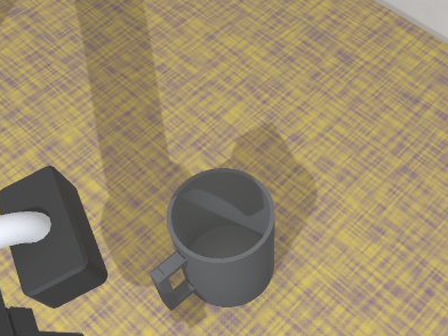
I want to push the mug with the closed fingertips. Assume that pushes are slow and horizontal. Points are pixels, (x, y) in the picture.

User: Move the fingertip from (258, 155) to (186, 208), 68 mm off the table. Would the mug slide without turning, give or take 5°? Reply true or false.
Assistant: false
